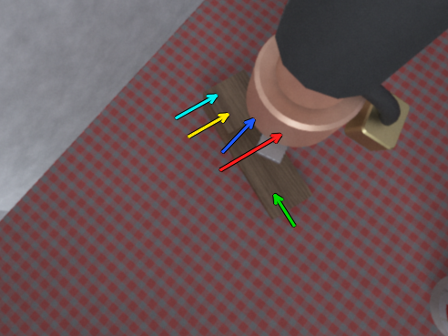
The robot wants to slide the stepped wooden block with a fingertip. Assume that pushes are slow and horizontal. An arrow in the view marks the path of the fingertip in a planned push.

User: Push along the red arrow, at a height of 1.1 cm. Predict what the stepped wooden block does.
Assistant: It slides, and turns counterclockwise by about 30° (seen from above).

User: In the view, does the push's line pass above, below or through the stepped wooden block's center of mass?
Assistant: Below it

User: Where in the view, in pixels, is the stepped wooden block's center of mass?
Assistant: [245, 128]

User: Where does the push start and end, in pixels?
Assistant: From [220, 169] to [280, 135]
